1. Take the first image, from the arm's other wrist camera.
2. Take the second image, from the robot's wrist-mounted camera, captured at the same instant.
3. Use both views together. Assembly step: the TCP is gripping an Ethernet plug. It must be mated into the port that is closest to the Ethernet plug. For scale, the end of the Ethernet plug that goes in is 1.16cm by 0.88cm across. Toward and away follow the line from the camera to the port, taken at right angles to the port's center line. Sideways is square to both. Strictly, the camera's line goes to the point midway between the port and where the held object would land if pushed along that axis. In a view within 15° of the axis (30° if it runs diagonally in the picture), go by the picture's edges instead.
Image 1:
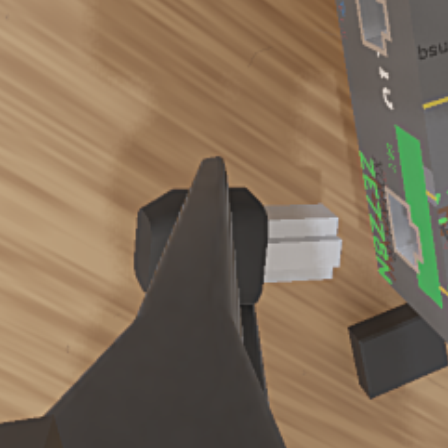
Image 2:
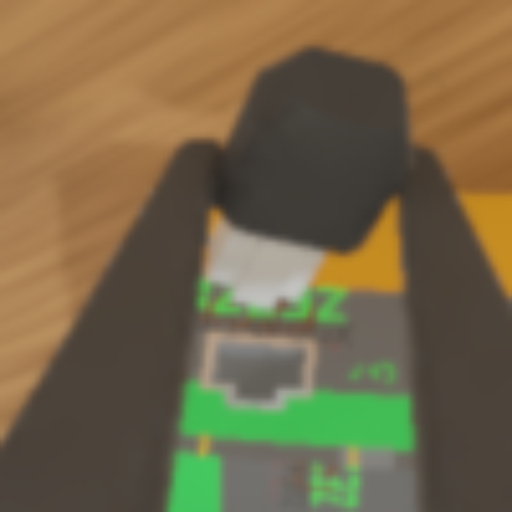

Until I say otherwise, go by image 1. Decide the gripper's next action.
Swing the Ethernet plug's back end 14° toward the bottom of the picture and 10° to the far side, pivoting on its tip. Twist it 3° clockwise, as seen from its back end. Move the Ethernet plug 2.4 mm toward the bottom of the picture and 5.9 mm to the near side. Then push it straight in.
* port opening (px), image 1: x=401, y=229
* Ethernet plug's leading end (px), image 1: x=328, y=240
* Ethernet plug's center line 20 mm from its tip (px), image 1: x=225, y=245
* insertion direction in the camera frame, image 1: [0.94, -0.25, 0.23]
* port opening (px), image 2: x=258, y=365
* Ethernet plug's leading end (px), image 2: x=253, y=270
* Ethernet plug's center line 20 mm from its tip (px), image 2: x=305, y=173
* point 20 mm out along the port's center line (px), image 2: x=259, y=270
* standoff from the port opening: 11.9 mm
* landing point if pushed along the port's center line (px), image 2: x=253, y=325
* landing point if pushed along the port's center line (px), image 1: x=385, y=220
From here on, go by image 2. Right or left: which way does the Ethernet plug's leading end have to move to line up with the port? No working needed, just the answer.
right
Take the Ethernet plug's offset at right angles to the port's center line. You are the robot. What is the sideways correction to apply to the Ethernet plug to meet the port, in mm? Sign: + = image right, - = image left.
+0.7 mm
